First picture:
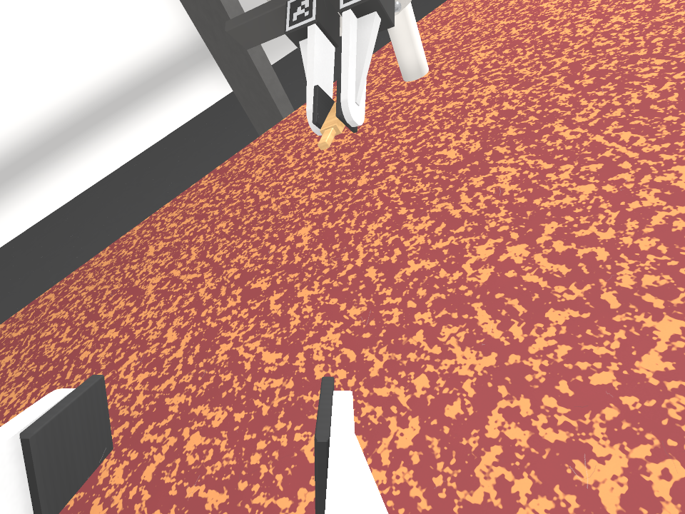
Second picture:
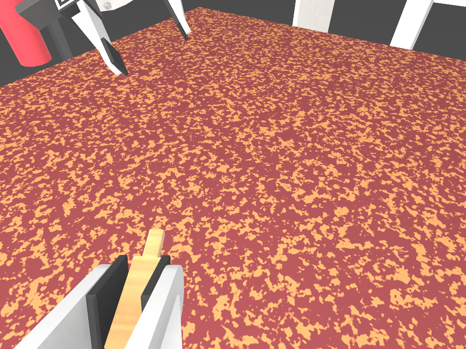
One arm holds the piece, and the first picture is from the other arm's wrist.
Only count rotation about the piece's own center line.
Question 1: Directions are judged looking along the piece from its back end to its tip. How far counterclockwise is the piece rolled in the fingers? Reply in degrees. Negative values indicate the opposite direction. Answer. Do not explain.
-6

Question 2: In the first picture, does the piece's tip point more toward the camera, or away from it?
Toward
